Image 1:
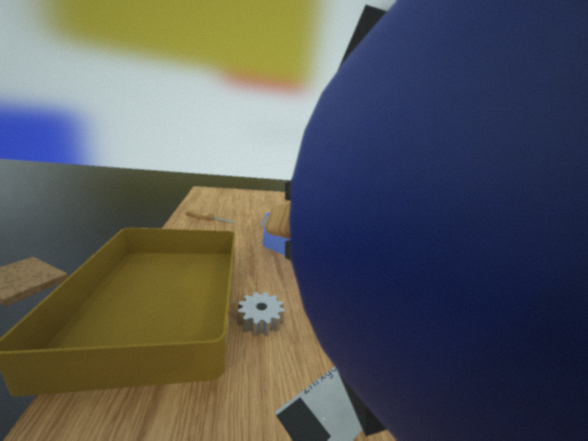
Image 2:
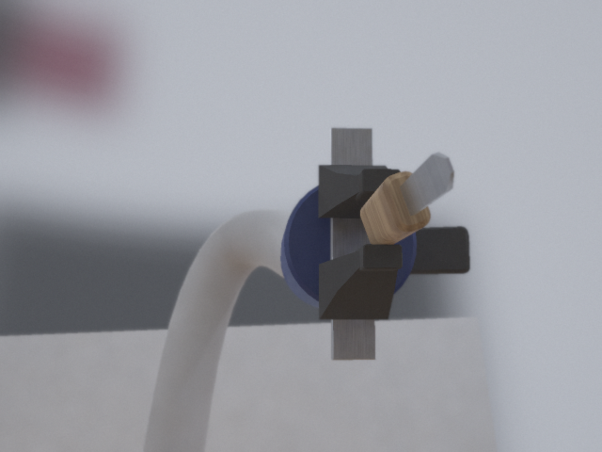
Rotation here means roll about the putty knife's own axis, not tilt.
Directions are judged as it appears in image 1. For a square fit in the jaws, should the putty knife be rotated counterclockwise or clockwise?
Counterclockwise
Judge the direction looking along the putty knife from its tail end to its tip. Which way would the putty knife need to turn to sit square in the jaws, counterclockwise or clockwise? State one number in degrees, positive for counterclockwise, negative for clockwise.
20
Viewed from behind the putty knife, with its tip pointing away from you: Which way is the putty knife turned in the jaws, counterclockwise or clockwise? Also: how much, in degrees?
Clockwise, 20 deg
